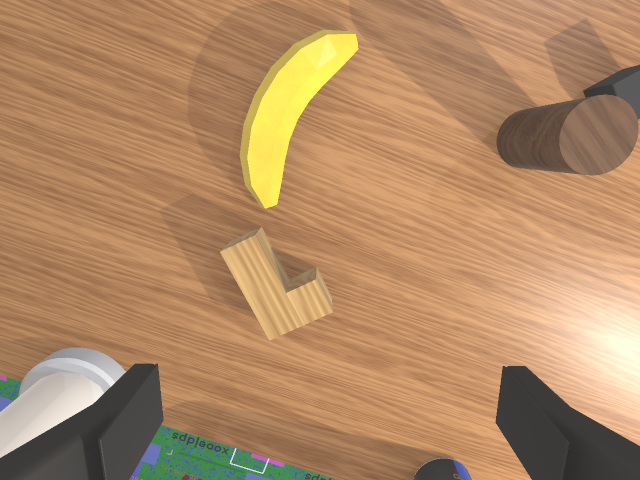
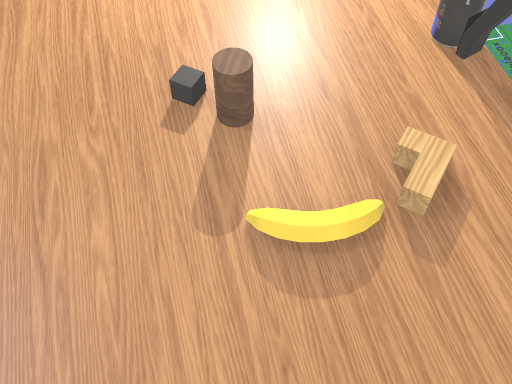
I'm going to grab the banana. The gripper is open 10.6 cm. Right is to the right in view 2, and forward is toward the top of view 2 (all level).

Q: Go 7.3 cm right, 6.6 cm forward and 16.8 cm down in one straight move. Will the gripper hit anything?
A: No
